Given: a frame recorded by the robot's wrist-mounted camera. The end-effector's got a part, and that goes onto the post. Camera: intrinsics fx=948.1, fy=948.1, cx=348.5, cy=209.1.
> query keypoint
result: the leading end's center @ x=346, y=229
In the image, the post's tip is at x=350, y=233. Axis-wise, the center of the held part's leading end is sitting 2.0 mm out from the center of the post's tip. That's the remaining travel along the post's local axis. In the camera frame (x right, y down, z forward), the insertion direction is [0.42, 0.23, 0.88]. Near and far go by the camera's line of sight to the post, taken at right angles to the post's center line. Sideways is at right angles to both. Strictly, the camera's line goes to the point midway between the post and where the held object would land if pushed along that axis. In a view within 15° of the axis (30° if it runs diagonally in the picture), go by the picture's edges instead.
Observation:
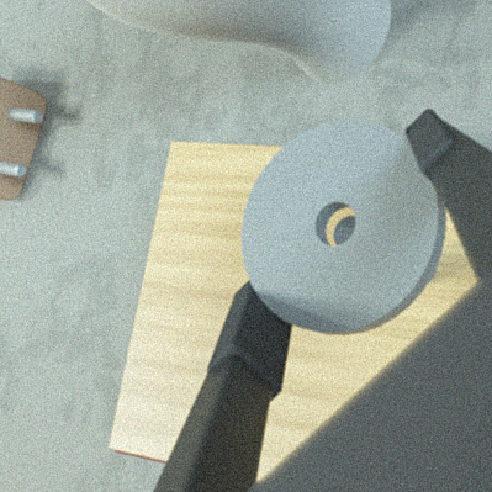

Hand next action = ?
It's lined up and straight, so slide it straight on.
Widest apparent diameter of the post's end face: 37 px
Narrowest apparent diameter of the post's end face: 33 px
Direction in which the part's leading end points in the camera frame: [0.42, 0.24, 0.87]
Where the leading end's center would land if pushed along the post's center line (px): x=351, y=231
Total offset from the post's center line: 0.4 mm
